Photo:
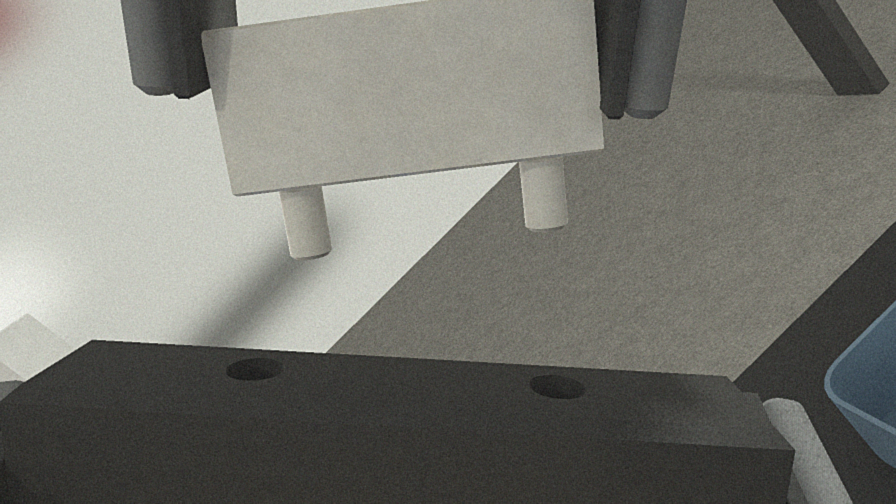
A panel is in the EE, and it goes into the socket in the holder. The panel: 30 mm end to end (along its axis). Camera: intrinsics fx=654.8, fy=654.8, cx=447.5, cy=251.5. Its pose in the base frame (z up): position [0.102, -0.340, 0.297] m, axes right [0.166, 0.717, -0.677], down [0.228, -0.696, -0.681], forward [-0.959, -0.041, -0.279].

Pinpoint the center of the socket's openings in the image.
(405, 377)
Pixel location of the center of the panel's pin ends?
(428, 242)
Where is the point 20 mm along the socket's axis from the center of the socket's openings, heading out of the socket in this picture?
(412, 192)
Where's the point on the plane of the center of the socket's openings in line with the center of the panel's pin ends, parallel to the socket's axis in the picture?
(425, 313)
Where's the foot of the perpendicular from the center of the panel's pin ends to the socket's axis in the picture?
(408, 286)
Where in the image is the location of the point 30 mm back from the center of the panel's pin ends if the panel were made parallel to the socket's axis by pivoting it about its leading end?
(438, 11)
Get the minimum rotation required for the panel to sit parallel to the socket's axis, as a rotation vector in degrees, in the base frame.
[-10, 1, -1]
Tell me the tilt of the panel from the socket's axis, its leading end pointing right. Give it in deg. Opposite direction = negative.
10
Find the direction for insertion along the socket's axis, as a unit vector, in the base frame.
[0.00, -0.72, -0.69]
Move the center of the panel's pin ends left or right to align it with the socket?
left
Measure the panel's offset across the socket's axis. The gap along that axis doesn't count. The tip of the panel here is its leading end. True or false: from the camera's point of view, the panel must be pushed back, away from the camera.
False
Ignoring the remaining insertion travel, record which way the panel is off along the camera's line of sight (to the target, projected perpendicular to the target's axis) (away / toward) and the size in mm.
Away, 22.3 mm
